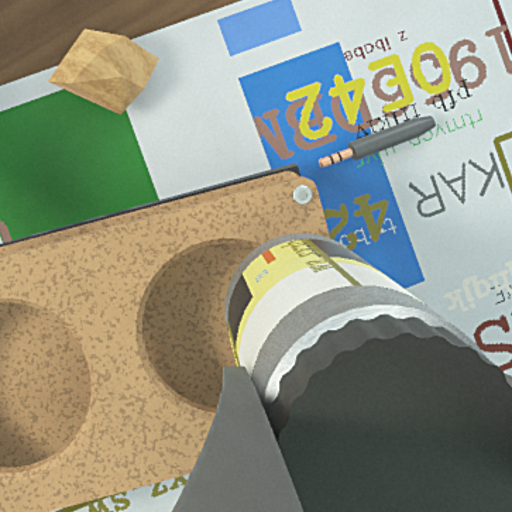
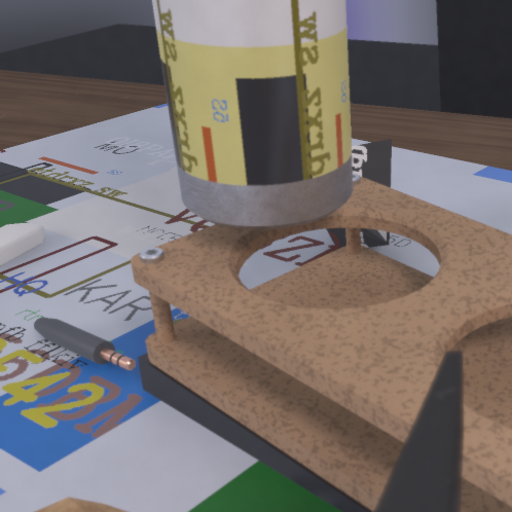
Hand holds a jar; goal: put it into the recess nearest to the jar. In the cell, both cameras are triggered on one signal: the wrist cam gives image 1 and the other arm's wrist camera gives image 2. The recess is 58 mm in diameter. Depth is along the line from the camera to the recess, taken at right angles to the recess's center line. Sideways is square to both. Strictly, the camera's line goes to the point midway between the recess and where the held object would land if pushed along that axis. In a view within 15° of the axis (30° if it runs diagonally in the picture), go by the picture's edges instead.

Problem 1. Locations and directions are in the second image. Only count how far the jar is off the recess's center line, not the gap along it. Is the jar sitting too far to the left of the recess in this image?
Yes
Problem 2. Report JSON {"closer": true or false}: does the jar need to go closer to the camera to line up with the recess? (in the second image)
{"closer": true}
